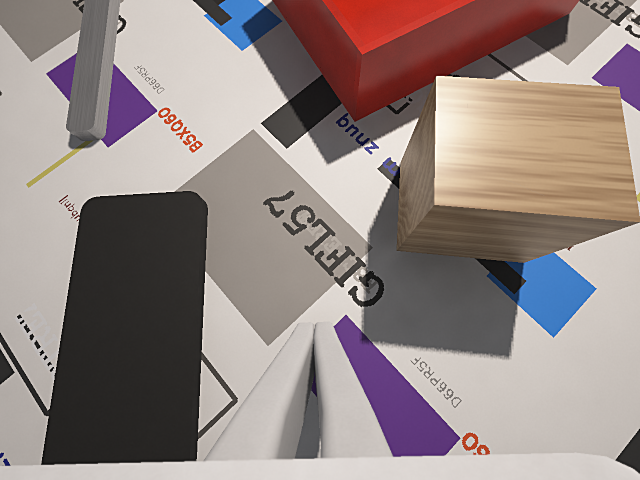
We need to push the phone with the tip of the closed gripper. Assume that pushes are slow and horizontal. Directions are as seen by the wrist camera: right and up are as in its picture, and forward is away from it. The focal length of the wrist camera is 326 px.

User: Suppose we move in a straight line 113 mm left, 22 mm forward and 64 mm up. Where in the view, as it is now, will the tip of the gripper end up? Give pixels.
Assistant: (111, 214)

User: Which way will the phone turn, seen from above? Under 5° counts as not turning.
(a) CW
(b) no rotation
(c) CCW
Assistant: c

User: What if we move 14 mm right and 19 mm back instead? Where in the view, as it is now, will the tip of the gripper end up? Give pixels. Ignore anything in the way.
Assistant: (348, 356)
